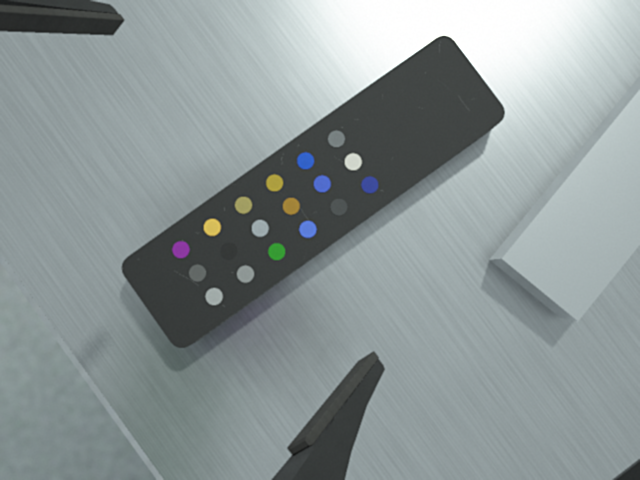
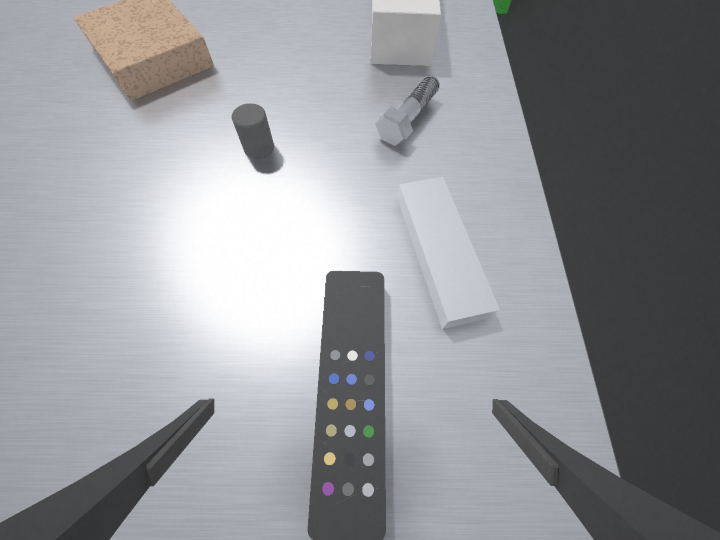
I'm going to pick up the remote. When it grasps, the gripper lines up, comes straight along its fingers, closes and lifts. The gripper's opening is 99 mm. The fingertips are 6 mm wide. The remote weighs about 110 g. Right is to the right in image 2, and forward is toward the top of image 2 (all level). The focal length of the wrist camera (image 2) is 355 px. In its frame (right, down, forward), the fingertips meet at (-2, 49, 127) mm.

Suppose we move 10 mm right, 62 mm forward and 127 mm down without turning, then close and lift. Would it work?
Yes

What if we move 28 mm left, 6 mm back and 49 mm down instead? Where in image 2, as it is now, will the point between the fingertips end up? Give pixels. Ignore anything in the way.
(295, 428)

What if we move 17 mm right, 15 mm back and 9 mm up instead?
(407, 452)

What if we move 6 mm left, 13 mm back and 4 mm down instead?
(336, 447)

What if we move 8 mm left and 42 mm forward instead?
(335, 296)

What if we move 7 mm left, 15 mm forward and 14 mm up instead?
(335, 353)

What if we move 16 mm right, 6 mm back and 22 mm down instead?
(393, 426)

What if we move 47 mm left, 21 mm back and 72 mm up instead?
(34, 517)

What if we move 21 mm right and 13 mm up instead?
(418, 402)
